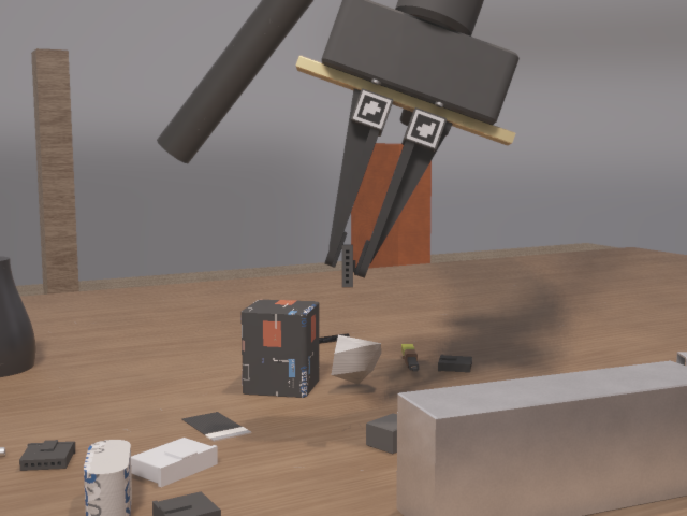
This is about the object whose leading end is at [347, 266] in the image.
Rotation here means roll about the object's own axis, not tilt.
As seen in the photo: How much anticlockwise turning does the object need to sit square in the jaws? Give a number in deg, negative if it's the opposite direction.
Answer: -20

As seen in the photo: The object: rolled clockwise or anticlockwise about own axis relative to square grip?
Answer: Anticlockwise

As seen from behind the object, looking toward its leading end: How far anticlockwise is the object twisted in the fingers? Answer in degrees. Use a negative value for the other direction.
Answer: -20

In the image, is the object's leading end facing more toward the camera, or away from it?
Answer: Toward
